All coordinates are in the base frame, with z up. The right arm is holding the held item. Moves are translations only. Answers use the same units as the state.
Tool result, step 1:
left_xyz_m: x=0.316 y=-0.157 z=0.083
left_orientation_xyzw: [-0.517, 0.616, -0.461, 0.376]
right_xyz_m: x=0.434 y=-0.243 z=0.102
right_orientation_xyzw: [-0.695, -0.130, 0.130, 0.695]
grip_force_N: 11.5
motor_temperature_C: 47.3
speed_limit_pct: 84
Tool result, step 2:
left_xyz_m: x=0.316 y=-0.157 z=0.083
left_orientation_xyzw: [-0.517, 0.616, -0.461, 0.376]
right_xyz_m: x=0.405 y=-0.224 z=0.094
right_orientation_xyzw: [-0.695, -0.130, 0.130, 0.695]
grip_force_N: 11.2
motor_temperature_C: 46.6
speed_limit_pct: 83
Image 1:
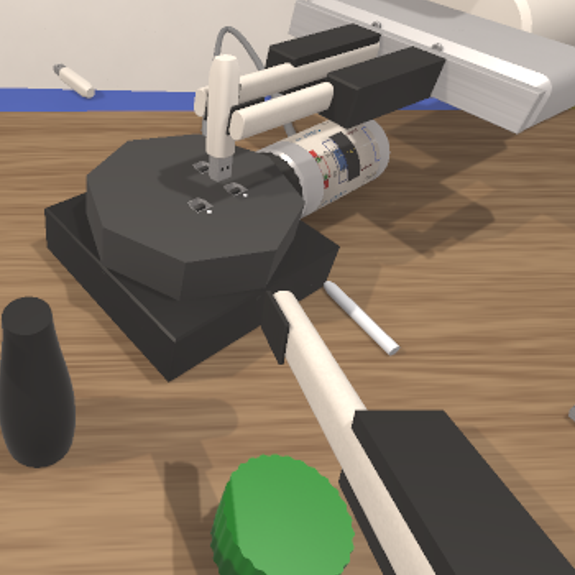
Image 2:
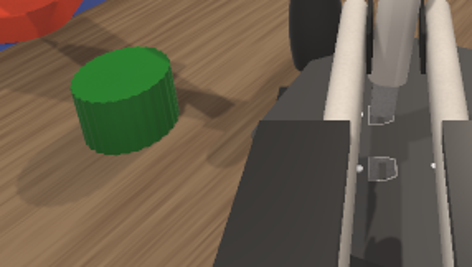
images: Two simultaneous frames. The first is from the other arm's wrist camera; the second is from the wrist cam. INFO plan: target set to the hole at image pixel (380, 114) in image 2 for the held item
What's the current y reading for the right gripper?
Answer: -0.224 m
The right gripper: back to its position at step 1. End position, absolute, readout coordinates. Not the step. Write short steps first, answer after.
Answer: Now at x=0.405 y=-0.224 z=0.094
Move by x=0.029 y=-0.019 z=0.008
x: 0.405 + 0.029 = 0.434
y: -0.224 - 0.019 = -0.243
z: 0.094 + 0.008 = 0.102
Answer: x=0.434 y=-0.243 z=0.102
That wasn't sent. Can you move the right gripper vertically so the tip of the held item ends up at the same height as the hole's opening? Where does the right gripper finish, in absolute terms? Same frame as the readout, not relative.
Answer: x=0.405 y=-0.224 z=0.083
